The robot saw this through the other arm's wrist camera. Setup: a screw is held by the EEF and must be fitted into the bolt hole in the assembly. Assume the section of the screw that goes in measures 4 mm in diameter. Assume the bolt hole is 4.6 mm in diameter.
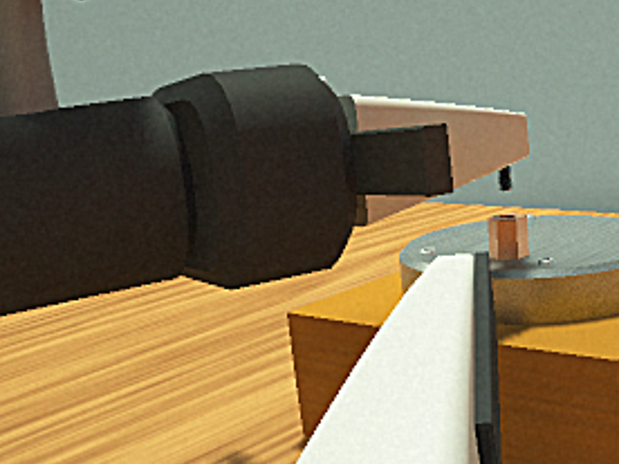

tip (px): (506, 190)
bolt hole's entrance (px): (507, 216)
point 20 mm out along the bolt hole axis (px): (503, 143)
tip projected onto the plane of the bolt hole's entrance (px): (507, 216)

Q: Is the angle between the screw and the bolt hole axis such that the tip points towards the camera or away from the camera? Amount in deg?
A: Can't tell exactly from this view: somewhere between 32° towards and 4° away. A closer look or another angle would help.

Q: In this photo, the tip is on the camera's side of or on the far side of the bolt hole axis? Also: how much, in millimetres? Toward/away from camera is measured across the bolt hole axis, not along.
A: Hard to tell from this view: probably between 12.0 mm to the camera's side and 3.0 mm to the far side. A closer look or another angle would help.
